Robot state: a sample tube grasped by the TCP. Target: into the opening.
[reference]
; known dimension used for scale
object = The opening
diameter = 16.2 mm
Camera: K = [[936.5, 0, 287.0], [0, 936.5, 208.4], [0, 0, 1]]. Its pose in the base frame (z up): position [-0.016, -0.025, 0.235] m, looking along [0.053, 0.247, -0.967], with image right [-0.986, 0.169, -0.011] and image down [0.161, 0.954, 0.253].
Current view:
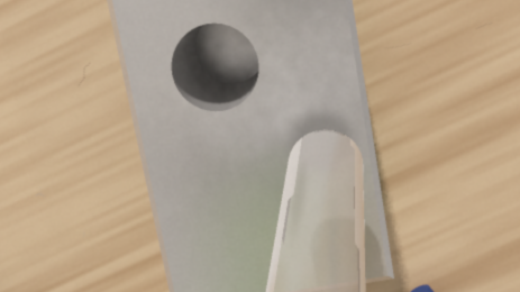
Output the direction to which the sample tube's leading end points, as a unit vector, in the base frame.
[-0.08, -0.17, -0.98]
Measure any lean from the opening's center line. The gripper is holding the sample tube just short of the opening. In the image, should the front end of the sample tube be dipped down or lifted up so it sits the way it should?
down
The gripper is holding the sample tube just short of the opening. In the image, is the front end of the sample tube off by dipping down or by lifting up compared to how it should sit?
up
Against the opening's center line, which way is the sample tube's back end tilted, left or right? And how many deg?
3° left
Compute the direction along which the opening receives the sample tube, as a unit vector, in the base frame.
[0.00, 0.00, -1.00]
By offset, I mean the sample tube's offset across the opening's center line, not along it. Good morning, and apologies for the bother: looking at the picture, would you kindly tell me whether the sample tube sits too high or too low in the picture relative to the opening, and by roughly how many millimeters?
Too low, by 15.5 mm
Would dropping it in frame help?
No
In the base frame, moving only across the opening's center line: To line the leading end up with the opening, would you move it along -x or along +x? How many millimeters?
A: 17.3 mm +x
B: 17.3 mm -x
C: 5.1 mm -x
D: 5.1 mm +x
A
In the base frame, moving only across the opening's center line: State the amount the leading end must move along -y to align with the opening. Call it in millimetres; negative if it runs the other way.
18.7
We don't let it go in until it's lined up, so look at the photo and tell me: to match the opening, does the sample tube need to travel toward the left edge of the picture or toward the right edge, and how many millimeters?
Toward the left edge, 20.2 mm
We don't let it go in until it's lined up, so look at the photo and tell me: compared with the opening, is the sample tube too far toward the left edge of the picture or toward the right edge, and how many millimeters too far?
Toward the right edge, 20.2 mm
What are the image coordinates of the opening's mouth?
(215, 67)
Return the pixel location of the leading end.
(325, 162)
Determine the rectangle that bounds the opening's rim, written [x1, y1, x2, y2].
[171, 23, 258, 111]
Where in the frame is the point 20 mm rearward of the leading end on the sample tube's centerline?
(322, 210)
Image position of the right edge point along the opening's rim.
(258, 67)
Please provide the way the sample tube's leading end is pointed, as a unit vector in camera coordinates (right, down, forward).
[0.07, -0.42, 0.90]
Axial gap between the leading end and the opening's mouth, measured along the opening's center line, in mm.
Can't tell exactly when looking along the axis: probably 0 to 18 mm. A look from the side would help.
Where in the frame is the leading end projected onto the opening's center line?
(209, 74)
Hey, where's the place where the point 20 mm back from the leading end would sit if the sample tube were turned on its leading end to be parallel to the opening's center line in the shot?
(329, 189)
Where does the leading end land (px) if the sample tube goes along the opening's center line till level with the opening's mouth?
(324, 150)
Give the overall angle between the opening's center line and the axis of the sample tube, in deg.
11
